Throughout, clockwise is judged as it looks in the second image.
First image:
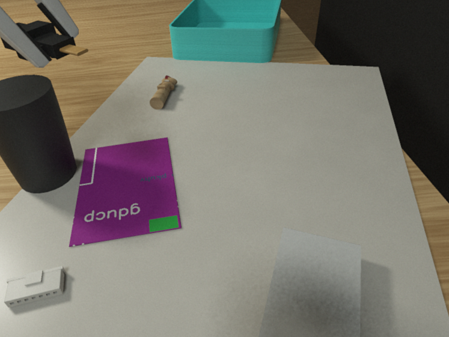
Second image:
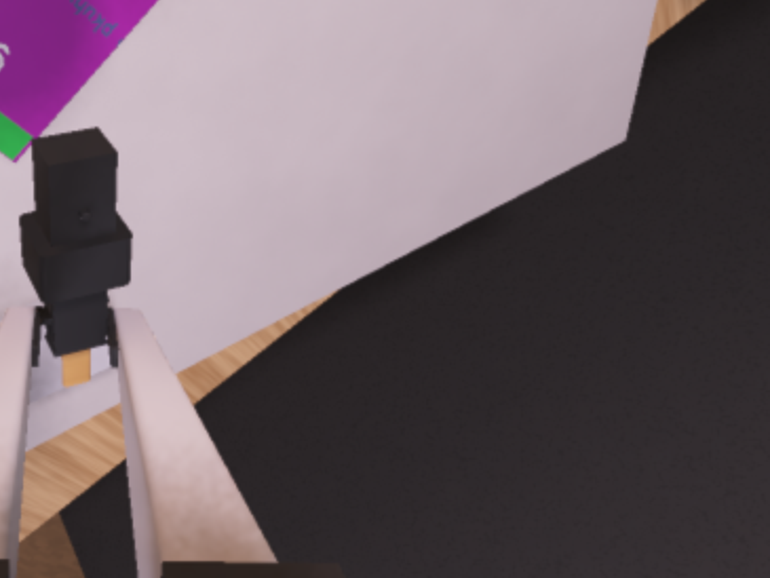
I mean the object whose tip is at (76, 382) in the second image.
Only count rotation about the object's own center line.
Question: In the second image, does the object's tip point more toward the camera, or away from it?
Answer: away
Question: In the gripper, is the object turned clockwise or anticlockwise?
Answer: anticlockwise
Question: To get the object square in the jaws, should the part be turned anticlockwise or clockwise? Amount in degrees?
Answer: clockwise, 19.4°
